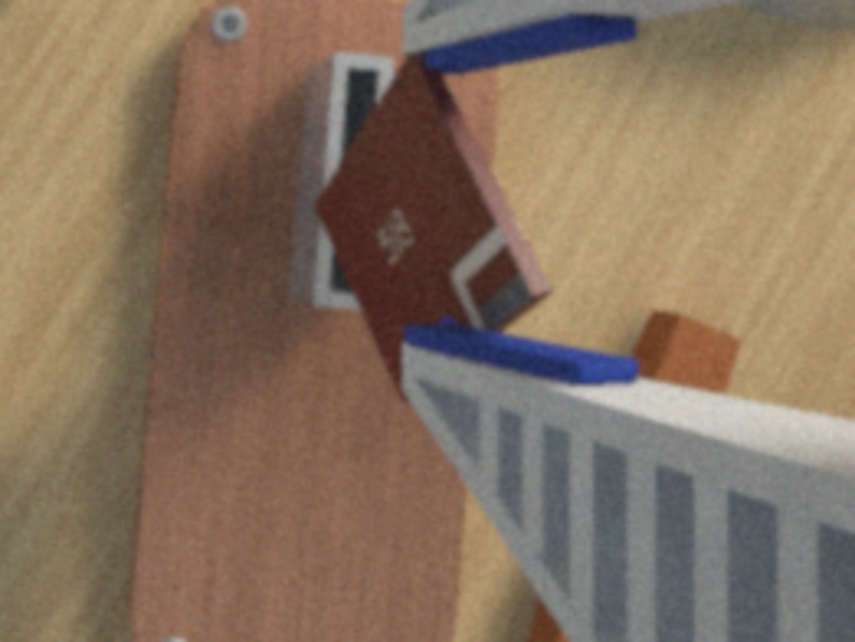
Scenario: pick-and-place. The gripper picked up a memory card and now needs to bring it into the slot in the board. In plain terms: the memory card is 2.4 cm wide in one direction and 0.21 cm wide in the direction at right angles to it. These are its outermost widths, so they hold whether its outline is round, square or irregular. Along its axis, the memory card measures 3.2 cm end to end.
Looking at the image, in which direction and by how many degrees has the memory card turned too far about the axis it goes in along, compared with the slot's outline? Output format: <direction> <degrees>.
counterclockwise 22.3

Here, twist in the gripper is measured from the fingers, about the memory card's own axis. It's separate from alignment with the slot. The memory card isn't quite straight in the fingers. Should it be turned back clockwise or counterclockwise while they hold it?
It should be turned back clockwise, 16.1 degrees.

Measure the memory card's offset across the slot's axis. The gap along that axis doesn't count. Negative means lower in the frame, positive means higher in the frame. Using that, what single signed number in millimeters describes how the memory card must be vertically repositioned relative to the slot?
+13 mm

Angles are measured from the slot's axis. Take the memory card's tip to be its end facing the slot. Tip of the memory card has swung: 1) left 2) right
1

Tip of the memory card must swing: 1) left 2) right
2

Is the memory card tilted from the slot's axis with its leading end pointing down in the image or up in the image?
Down

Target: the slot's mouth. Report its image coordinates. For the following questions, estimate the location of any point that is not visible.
[354, 180]

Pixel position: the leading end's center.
[364, 299]

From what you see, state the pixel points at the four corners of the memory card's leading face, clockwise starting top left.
[313, 205], [330, 201], [419, 399], [401, 405]

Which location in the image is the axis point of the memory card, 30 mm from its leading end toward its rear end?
[469, 177]

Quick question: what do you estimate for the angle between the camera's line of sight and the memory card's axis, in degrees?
27.4 deg

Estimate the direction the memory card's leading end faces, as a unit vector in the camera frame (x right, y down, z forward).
[-0.18, 0.43, 0.89]

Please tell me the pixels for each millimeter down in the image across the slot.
8.8

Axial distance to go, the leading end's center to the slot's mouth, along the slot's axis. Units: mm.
Hard to tell from nearly end-on: about 0 to 13 mm. A look from the side would help.

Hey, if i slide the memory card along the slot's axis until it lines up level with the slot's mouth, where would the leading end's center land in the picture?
[351, 296]
